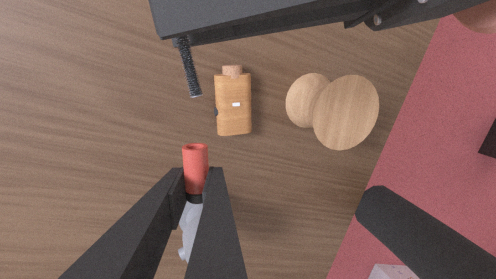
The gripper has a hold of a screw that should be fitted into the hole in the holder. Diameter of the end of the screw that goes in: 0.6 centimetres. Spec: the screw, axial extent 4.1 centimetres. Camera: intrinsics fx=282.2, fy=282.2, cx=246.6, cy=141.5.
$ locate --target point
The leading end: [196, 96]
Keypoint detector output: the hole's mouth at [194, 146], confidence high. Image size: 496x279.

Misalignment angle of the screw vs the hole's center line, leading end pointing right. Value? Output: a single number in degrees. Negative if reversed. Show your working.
Leading end at [196, 96]
20 mm back along its center line: [184, 48]
If it were straight, that would be at [193, 47]
The difference has a component of 9.2 px left
At about 2.47 px/mm, that's 9.2 / 2.47 = 3.7 mm
Its rear end leans asin(3.7 / 20) = 11° that way, so its leading end points right
Answer: +11
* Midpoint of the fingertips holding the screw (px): [162, 22]
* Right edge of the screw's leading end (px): [203, 94]
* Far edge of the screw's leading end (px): [196, 95]
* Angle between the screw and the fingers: 90 degrees
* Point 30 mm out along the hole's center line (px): [190, 78]
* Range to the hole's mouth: 13.0 cm
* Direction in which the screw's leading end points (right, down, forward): [0.20, 0.94, 0.29]

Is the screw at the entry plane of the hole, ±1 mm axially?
No
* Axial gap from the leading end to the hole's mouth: 22.6 mm
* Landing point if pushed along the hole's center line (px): [199, 145]
